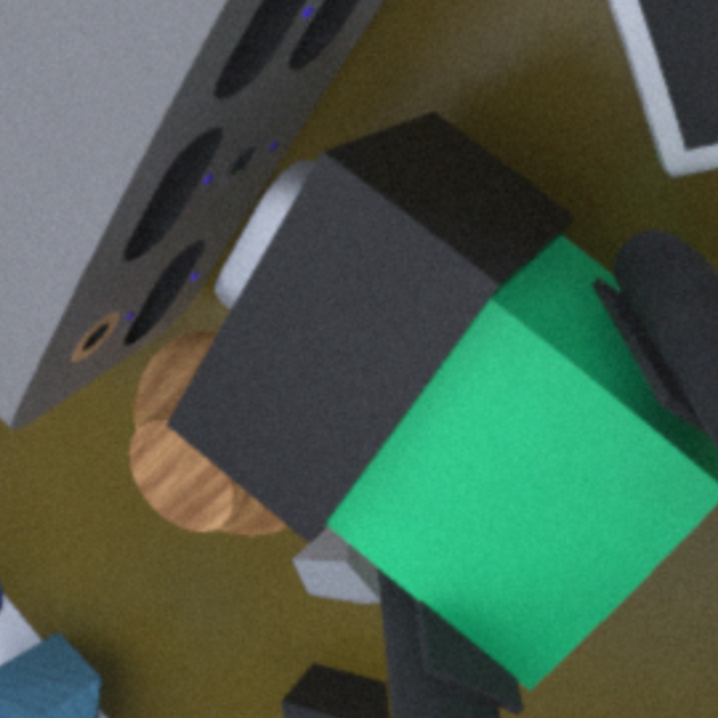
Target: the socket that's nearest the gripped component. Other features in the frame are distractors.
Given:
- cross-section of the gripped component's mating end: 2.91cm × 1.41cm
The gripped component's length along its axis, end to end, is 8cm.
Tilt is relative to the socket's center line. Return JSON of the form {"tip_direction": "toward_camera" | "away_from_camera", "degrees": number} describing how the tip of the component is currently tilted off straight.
{"tip_direction": "away_from_camera", "degrees": 3}
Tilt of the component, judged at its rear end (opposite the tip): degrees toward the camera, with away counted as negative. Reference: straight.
3°
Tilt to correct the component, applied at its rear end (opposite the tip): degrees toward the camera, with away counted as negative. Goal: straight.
-3°
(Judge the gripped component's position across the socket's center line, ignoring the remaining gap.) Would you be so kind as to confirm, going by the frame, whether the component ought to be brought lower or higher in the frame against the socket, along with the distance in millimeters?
Lower, 5.7 mm
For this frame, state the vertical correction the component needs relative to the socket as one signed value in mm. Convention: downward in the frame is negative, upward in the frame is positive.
-5.7 mm
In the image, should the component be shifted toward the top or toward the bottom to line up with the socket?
Toward the bottom
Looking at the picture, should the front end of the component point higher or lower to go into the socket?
higher
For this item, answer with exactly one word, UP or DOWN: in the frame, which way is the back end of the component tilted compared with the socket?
UP
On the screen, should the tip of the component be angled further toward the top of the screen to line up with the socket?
Yes
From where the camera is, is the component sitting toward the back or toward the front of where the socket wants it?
back
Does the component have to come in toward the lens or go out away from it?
in
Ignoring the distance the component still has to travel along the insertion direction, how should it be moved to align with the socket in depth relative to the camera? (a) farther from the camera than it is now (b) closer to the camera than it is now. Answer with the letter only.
b
